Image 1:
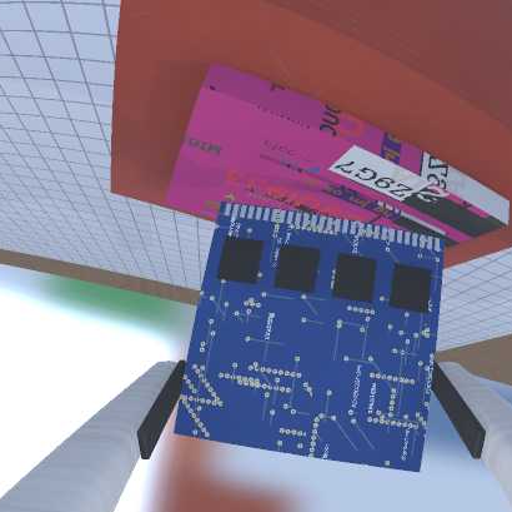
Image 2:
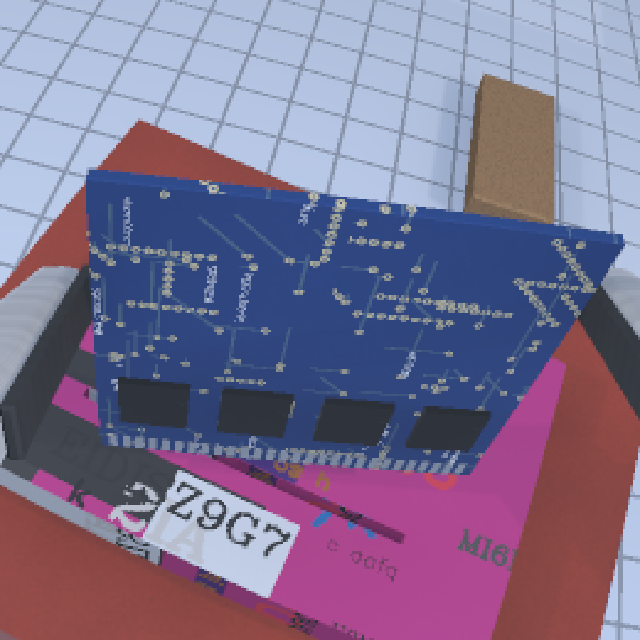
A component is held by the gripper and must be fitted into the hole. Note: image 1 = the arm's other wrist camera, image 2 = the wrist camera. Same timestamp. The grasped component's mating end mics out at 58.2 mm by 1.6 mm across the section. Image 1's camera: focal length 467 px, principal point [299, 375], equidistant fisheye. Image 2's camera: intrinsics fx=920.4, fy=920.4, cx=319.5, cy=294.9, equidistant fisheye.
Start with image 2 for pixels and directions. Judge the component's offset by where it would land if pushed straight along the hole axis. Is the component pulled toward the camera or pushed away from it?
pulled
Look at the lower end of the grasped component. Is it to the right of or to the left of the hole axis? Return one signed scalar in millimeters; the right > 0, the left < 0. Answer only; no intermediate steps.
+6.6
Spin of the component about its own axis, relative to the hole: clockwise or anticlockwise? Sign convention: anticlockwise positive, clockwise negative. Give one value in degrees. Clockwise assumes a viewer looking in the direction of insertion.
+21
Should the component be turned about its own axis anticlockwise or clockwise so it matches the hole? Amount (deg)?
clockwise, 21°
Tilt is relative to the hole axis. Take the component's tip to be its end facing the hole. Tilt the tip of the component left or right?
Left
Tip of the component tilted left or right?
Right
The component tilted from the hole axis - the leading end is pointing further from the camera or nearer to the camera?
further
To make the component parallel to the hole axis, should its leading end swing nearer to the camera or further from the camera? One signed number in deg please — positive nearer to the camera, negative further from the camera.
+2
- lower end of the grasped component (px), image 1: [334, 218]
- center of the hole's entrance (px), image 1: [362, 195]
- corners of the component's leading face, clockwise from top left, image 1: [224, 201], [441, 237], [439, 240], [225, 204]
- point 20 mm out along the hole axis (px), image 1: [349, 263]
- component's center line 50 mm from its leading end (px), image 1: [303, 415]
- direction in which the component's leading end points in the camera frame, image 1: [0.16, -0.98, 0.13]
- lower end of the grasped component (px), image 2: [288, 458]
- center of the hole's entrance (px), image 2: [241, 466]
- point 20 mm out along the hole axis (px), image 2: [261, 406]
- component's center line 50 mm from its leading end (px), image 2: [352, 259]
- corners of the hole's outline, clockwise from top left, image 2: [91, 388], [402, 532], [398, 542], [85, 397]
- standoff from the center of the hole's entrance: 9.7 mm
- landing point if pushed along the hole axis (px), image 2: [277, 484]
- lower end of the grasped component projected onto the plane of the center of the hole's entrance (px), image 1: [340, 185]
